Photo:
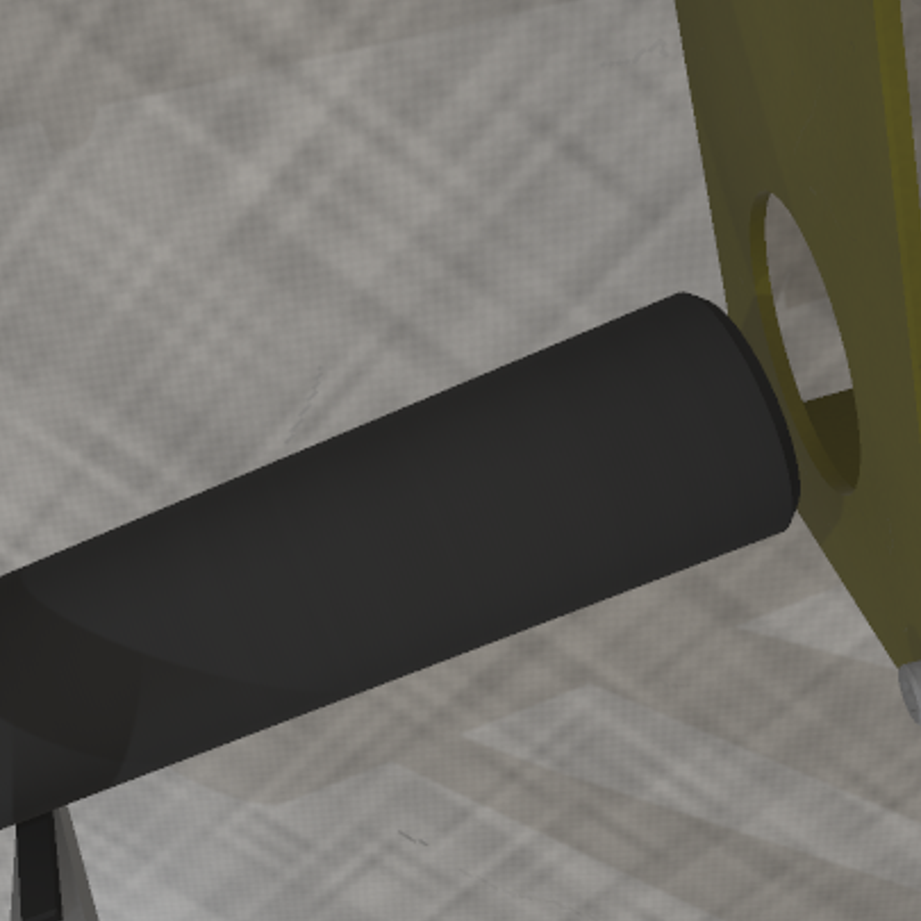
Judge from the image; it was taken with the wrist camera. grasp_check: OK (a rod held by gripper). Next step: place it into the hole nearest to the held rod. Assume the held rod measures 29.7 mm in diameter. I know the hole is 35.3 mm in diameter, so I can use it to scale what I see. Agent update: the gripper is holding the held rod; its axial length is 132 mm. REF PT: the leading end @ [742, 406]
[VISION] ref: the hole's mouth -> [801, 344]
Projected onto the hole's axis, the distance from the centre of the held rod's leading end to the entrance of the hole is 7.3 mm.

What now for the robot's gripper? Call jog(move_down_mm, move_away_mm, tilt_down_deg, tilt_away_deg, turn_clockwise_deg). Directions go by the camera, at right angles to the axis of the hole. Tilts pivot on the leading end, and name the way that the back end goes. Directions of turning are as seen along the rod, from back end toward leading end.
jog(-4.9, -0.8, -6, 5, 0)
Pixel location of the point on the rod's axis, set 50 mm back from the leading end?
[325, 573]
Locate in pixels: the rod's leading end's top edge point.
[697, 300]
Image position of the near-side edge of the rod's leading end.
[776, 397]
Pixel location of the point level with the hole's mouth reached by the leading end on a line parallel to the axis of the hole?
[812, 387]
